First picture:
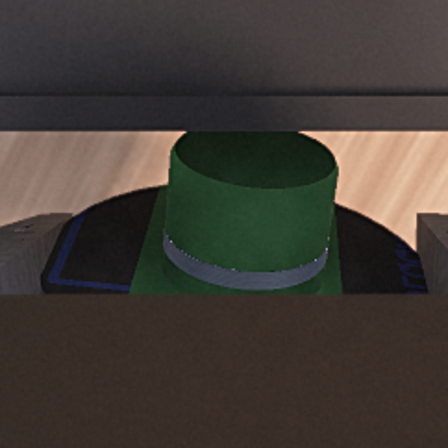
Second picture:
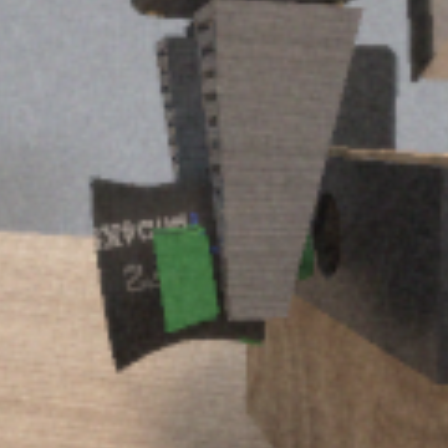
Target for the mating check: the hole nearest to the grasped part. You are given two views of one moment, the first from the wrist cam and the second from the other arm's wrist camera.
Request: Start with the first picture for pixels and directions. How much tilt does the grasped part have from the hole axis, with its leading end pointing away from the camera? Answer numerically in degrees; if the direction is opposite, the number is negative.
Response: -10.3
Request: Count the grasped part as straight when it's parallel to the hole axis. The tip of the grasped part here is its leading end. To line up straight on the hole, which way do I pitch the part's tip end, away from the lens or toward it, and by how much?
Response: Away from the lens, 10.3°
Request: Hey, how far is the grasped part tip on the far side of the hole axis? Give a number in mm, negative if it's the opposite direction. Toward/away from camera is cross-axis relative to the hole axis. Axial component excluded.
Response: 0.6
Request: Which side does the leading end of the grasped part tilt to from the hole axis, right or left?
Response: Right
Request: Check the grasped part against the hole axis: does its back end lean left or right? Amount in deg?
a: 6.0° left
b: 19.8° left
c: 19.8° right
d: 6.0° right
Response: a
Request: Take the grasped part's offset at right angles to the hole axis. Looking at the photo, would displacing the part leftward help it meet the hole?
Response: Yes
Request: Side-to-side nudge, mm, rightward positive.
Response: -3.1 mm
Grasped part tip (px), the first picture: (255, 152)
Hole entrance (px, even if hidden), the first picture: (227, 93)
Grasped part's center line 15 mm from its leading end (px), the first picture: (243, 265)
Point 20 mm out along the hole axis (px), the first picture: (230, 261)
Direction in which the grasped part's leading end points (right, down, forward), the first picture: [0.11, -0.91, -0.40]
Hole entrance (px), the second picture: (327, 234)
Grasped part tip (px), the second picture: (304, 239)
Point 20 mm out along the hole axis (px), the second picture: (252, 235)
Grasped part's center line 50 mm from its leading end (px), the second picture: (105, 272)
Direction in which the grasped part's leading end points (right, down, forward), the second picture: [0.98, -0.14, 0.14]
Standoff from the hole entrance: 7.1 mm
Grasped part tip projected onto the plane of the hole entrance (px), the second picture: (330, 239)
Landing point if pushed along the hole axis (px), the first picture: (255, 91)
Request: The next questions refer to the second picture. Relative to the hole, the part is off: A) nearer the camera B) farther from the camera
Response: A
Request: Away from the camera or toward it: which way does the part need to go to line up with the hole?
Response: away
